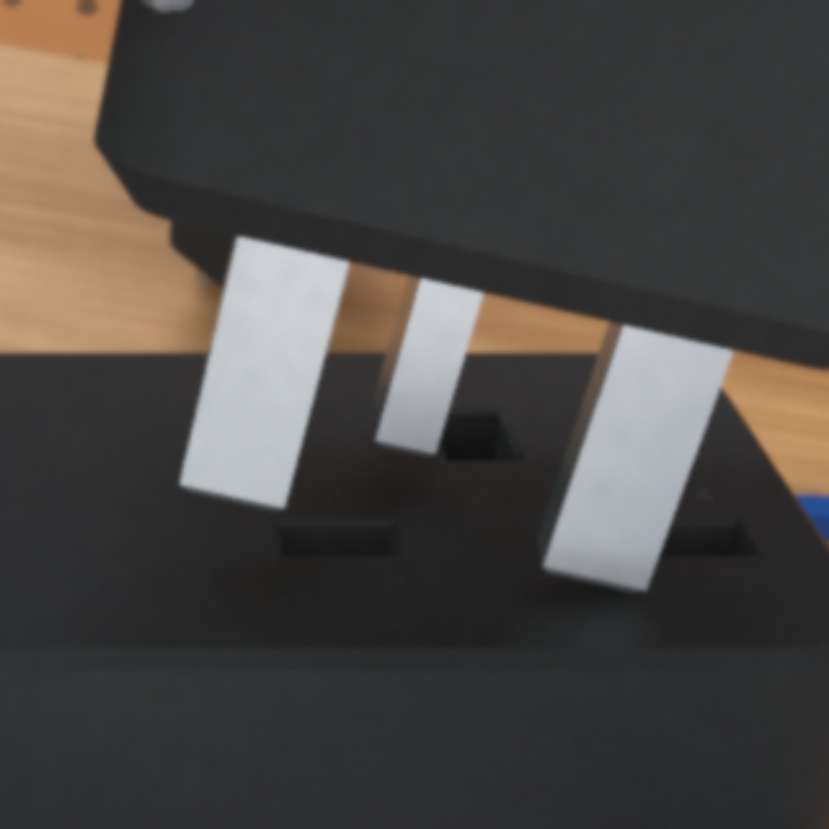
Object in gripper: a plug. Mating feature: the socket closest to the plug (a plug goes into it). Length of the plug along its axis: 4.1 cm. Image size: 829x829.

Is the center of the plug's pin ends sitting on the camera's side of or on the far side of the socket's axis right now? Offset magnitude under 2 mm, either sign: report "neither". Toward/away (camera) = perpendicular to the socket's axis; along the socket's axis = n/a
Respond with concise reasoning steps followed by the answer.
Leading end at [405, 473], socket at [490, 476]
Gap along the axis ≈ 2.6 mm
Pushed straight in, it lands at [402, 511]
Its miss has a component of 40.3 px towards the camera
Scale that way ≈ 6.16 px/mm
Offset = 40.3 / 6.16 = 6.5 mm
=> Camera's side
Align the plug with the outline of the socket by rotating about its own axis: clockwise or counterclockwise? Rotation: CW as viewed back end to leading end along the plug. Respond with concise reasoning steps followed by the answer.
Across its leading end, its midline runs from [189, 424] to [619, 522]
Matched to the socket, that would run from [189, 431] to [616, 515]
So it's rolled about 5° clockwise
=> Counterclockwise
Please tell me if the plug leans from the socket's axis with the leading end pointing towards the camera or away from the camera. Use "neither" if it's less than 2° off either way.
Towards
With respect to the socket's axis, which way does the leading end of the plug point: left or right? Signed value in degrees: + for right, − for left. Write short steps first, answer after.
Leading end at [405, 473]
20 mm back along its center line: [495, 165]
If it were straight, that would be at [427, 160]
The difference has a component of 67.6 px right
At about 17.07 px/mm, that's 67.6 / 17.07 = 4.0 mm
Its back end leans asin(4.0 / 20) = 12° that way, so its leading end points left
=> -12
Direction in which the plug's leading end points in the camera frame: [-0.20, 0.85, 0.49]
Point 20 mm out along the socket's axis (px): [518, 178]
